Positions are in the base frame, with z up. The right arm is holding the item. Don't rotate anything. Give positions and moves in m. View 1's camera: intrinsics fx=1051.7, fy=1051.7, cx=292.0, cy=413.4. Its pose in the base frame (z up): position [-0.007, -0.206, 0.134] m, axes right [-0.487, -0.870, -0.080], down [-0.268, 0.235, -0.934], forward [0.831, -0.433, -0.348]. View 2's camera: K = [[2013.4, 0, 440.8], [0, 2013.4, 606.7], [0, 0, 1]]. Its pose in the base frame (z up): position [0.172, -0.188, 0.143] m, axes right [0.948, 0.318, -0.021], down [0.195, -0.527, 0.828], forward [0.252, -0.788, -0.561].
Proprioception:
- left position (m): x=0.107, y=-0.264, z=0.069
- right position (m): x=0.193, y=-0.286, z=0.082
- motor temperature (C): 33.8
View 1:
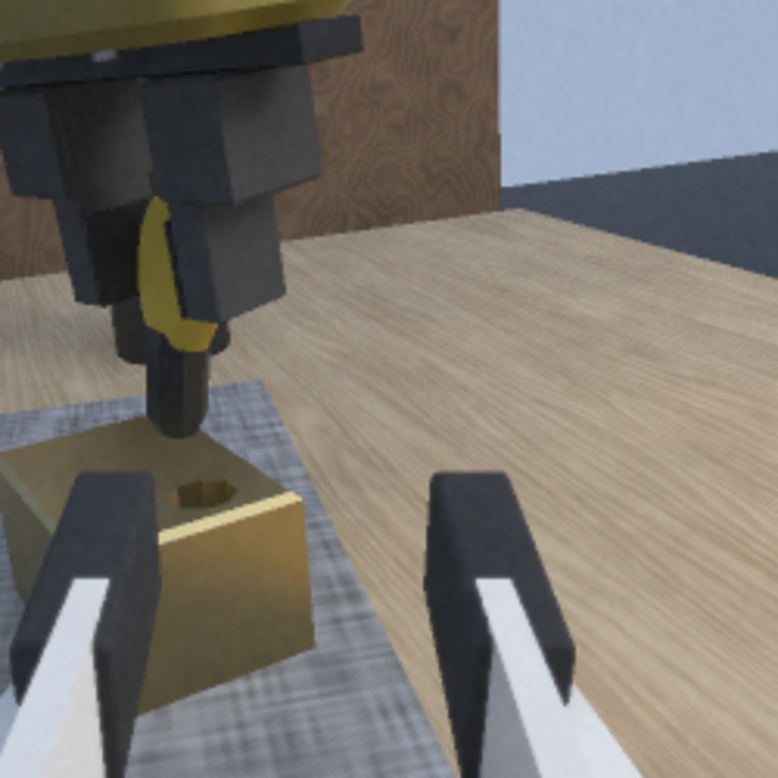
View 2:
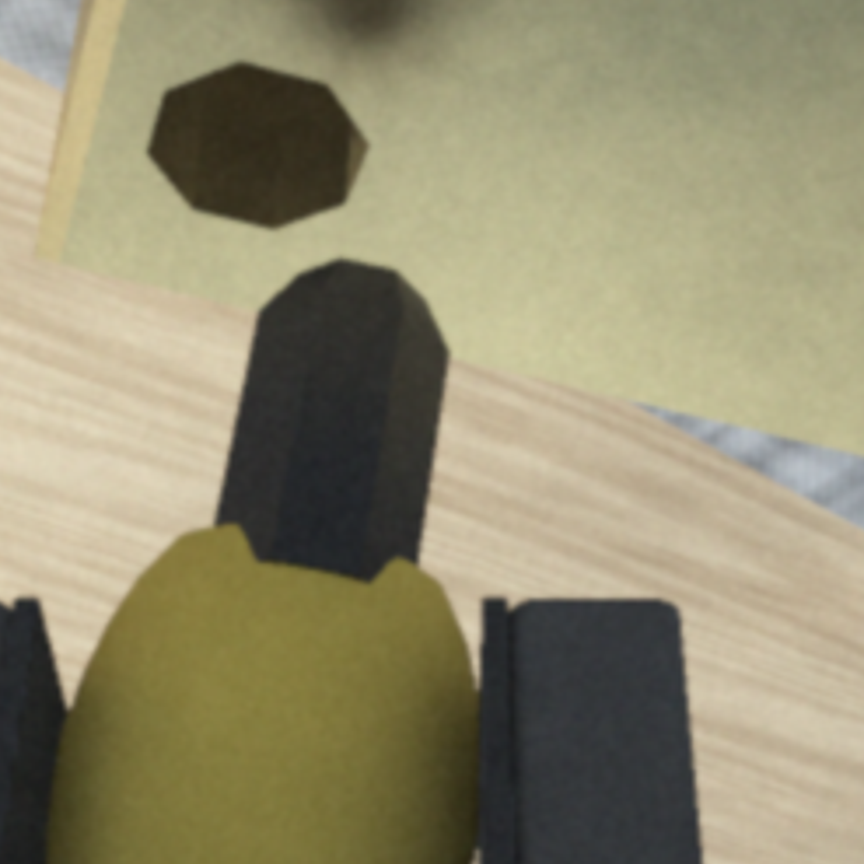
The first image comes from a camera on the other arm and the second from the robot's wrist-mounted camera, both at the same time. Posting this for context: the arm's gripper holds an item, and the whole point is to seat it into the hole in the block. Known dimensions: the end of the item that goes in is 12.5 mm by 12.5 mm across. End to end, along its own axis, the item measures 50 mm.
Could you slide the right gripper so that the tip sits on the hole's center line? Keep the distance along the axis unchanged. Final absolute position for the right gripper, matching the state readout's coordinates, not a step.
x=0.186, y=-0.287, z=0.082

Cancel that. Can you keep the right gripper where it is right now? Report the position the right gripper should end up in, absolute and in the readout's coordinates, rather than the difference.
x=0.193, y=-0.286, z=0.082
